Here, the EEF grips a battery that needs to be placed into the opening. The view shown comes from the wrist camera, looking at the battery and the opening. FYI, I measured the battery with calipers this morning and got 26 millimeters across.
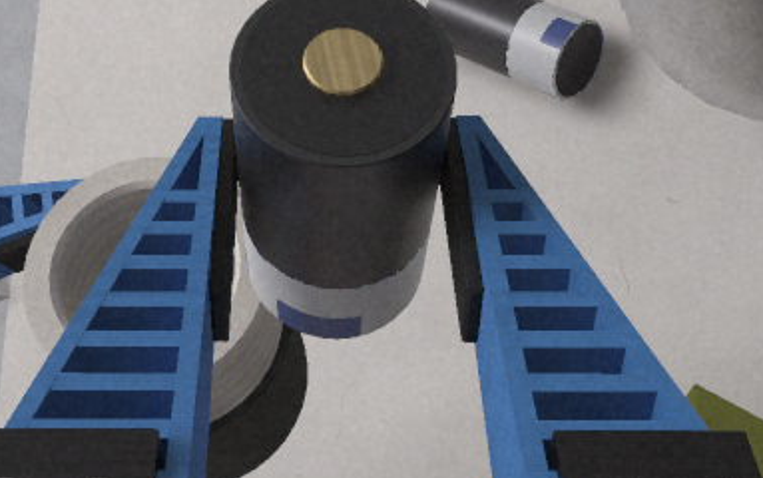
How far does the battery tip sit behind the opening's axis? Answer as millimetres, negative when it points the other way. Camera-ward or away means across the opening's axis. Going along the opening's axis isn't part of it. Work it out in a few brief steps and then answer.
Tip at (334,255), opening at (144,267)
Gap along the axis ≈ 3.0 mm
Pushed straight in, it lands at (336,263)
Its miss has a component of 60.9 px toward the viewer
Scale that way ≈ 6.16 px/mm
Offset = 60.9 / 6.16 = 9.9 mm
So: -9.9
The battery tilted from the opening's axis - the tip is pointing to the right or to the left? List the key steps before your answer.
Tip at (334,255)
50 mm back along its center line: (343,65)
If it were straight, that would be at (303,78)
The difference has a component of 41.4 px to the right
At about 8.78 px/mm, that's 41.4 / 8.78 = 4.7 mm
Its tail end leans asin(4.7 / 50) = 5° that way, so its tip points to the left
So: Left
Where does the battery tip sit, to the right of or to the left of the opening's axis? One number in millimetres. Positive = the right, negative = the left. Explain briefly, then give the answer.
Tip at (334,255), opening at (144,267)
Gap along the axis ≈ 3.0 mm
Pushed straight in, it lands at (336,263)
Its miss has a component of 182.8 px to the right
Scale that way ≈ 6.69 px/mm
Offset = 182.8 / 6.69 = 27.3 mm
So: 27.3
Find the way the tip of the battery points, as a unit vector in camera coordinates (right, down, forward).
[0.02, 0.58, 0.82]
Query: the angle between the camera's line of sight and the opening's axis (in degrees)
26 degrees
